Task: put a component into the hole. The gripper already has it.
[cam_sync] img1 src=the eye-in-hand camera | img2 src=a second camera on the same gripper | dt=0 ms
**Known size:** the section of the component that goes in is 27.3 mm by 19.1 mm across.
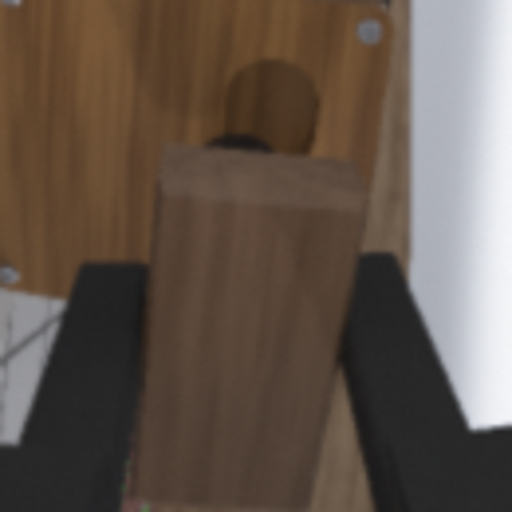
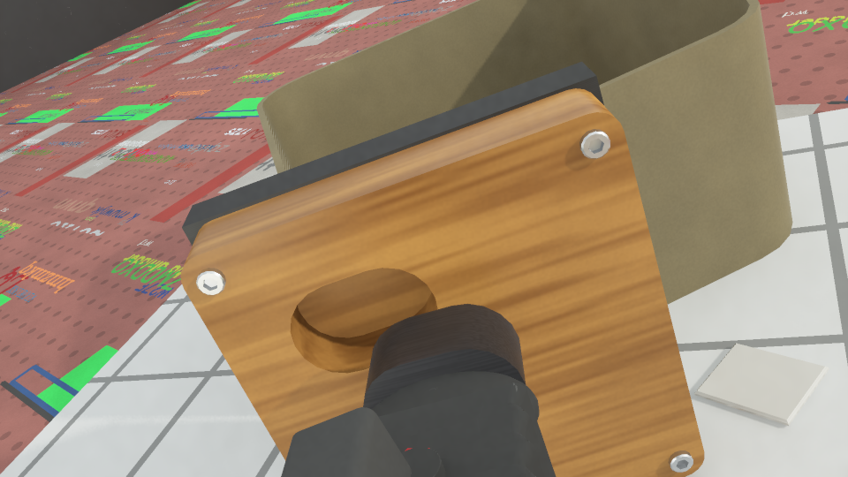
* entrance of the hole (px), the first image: [269, 119]
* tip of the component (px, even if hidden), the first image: [234, 190]
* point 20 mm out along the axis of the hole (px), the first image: [267, 157]
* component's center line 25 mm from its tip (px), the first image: [235, 238]
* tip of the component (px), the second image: [445, 353]
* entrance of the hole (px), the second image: [364, 322]
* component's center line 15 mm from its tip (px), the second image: [444, 403]
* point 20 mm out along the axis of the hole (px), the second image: [364, 386]
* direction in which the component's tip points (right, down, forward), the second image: [0.04, -0.42, 0.91]
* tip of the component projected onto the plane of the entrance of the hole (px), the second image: [440, 324]
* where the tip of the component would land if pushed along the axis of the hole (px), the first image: [236, 171]
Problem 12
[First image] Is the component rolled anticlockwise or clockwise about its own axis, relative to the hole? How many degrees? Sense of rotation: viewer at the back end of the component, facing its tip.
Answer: 1.3° clockwise
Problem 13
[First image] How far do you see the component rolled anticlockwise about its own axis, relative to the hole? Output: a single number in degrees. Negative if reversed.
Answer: -1.3
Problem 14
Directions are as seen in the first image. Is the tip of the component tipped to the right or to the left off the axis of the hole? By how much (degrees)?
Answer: 3.8° left
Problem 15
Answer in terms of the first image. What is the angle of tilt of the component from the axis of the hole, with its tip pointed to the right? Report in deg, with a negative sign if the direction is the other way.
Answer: -3.8
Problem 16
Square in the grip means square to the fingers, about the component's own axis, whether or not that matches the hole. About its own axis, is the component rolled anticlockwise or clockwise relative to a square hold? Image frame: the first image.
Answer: clockwise
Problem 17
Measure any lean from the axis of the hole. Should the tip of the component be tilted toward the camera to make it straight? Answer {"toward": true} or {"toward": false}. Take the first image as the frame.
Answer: {"toward": true}
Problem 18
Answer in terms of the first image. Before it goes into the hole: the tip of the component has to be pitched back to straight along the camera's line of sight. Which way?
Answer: Toward the lens
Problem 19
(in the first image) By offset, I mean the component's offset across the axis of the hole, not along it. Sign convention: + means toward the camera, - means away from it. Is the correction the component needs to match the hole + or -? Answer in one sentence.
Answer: The correction is +.
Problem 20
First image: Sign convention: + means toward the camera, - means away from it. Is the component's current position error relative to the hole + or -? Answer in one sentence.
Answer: The error is -.
